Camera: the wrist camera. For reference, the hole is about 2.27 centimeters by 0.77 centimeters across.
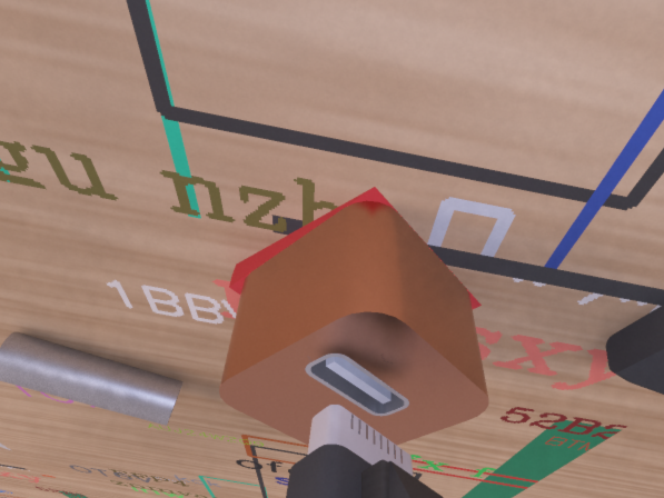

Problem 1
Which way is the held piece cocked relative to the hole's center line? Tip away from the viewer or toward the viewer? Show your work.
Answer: If it were straight, the held piece would be seen about 63° from end-on
It's seen about 49° from end-on
Its rear end leans 63 - 49 = 14° toward the viewer, so its tip points away from the viewer
So: away

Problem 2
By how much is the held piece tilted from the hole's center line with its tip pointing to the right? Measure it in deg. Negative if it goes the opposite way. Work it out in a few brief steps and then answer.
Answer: Tip at [363, 439]
10 mm back along its center line: [362, 482]
If it were straight, that would be at [363, 489]
The difference has a component of 0.5 px to the left
At about 5.57 px/mm, that's 0.5 / 5.57 = 0.1 mm
Its rear end leans asin(0.1 / 10) = 1° that way, so its tip points to the right
So: +1

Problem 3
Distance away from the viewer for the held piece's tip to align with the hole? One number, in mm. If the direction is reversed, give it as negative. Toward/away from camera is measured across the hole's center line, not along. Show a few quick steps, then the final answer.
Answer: Tip at [363, 439], hole at [360, 387]
Gap along the axis ≈ 9.1 mm
Pushed straight in, it lands at [363, 399]
Its miss has a component of 12.0 px away from the viewer
Scale that way ≈ 2.63 px/mm
Offset = 12.0 / 2.63 = 4.6 mm
So: -4.6

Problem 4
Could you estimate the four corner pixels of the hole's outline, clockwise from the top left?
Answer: [305, 369], [336, 353], [408, 404], [379, 415]

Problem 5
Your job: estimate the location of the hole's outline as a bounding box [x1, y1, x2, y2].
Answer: [305, 353, 408, 415]

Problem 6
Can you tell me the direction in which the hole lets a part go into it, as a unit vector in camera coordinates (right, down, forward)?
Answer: [-0.01, -0.78, 0.62]

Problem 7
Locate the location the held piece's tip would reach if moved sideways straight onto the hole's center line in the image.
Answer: [359, 428]
